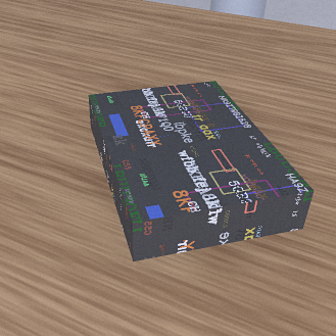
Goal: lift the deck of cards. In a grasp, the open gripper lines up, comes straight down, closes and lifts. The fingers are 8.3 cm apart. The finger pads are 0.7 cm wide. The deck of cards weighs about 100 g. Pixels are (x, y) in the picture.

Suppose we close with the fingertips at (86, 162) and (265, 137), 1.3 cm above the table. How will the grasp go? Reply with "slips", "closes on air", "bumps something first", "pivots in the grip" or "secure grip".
secure grip
